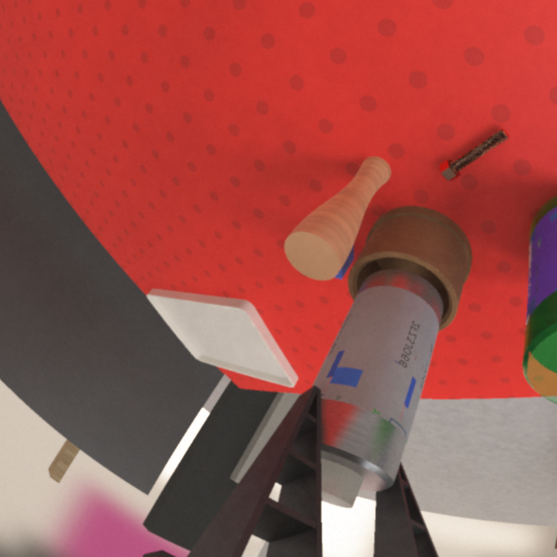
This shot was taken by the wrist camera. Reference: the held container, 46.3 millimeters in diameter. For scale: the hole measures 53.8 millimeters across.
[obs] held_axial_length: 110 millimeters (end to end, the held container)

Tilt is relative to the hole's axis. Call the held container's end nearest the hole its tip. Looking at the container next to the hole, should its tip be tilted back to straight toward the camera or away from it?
Its tip should be tilted back toward the camera.

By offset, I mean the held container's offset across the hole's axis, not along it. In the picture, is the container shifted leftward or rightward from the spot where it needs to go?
It's shifted rightward.

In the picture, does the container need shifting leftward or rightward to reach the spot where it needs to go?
It needs shifting leftward.

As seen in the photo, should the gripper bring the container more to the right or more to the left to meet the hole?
It should bring it more to the left.

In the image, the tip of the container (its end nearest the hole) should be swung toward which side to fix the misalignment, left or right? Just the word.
right

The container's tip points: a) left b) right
a

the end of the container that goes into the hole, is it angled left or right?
left
